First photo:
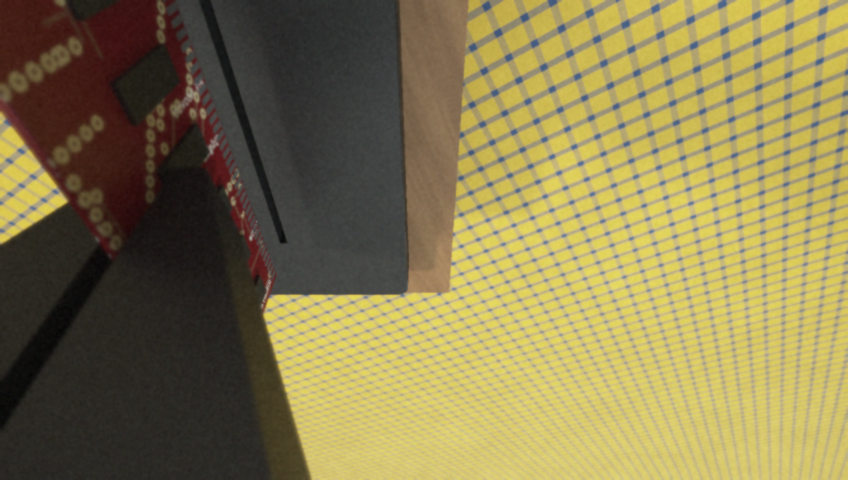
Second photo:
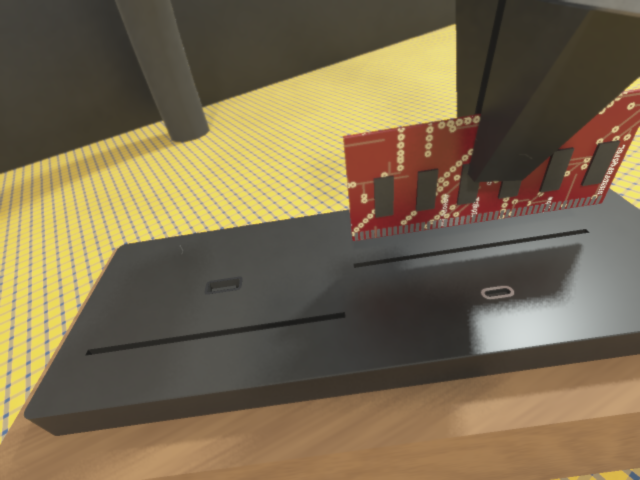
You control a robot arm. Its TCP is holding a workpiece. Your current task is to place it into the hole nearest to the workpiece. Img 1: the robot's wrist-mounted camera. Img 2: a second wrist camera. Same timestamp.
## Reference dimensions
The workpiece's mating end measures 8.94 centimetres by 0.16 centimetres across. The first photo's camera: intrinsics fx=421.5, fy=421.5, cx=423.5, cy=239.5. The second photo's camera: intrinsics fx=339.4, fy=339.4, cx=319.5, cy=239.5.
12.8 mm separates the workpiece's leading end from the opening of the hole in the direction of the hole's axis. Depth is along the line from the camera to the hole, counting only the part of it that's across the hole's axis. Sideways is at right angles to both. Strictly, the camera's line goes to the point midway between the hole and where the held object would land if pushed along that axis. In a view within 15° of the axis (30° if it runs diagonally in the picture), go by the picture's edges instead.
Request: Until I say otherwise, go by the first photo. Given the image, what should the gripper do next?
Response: It's lined up and straight, so guide it straight in.

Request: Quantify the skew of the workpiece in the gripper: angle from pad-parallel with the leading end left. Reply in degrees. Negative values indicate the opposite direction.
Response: 0
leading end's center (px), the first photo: (221, 135)
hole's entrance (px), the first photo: (239, 106)
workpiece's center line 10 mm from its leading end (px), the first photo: (204, 162)
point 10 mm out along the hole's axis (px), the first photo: (225, 128)
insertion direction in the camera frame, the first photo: [0.00, -0.70, 0.72]
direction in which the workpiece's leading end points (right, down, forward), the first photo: [0.00, -0.70, 0.72]
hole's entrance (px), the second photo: (469, 248)
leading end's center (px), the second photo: (475, 221)
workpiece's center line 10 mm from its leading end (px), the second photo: (479, 198)
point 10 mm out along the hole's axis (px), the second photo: (473, 228)
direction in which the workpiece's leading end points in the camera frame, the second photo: [0.13, 0.76, 0.64]
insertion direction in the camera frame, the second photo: [0.13, 0.75, 0.64]
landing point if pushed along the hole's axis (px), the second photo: (469, 247)
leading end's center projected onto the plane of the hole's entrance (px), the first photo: (240, 107)
